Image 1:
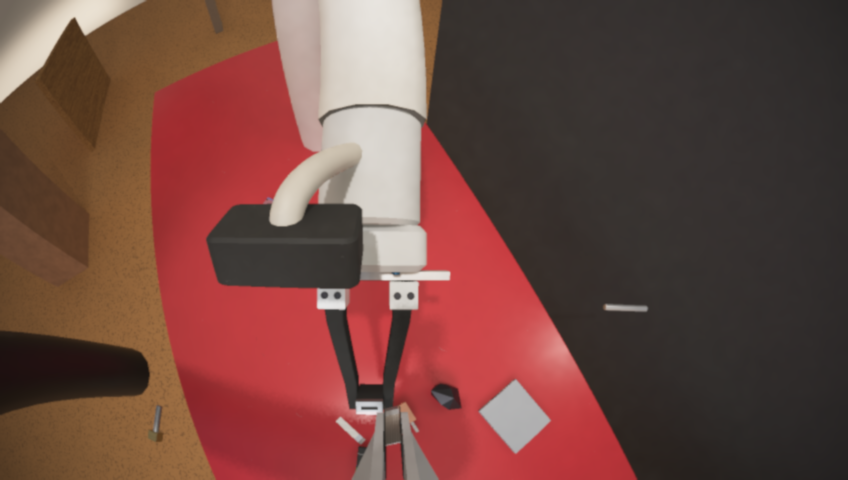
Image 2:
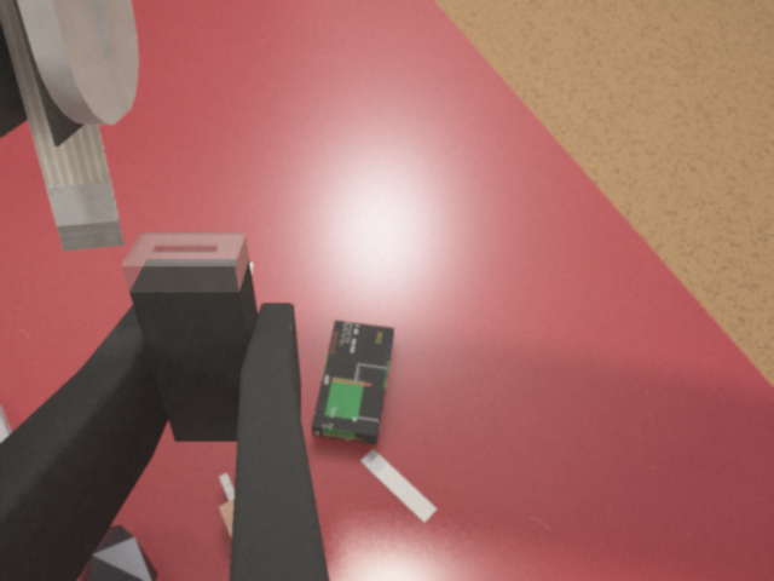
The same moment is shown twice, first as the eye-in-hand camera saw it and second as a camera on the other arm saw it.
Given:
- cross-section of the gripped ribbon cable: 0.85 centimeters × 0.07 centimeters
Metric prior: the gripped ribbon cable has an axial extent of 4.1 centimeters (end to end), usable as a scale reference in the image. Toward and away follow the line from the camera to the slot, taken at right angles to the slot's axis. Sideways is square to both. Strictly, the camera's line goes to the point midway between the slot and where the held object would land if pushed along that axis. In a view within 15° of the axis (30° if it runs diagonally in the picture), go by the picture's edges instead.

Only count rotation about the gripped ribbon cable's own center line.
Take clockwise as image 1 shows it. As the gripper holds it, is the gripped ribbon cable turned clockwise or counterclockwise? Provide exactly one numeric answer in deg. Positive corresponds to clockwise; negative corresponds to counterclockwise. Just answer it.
-14.6
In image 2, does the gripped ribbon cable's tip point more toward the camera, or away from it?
away
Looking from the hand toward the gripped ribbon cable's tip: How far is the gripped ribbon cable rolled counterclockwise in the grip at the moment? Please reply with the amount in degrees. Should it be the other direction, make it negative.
+14.6
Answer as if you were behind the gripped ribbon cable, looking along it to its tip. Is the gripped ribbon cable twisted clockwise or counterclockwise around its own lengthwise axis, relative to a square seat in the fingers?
counterclockwise
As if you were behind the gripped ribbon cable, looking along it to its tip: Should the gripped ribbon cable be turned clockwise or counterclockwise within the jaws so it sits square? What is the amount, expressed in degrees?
clockwise, 14.6°
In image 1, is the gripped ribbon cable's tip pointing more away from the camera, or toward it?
away
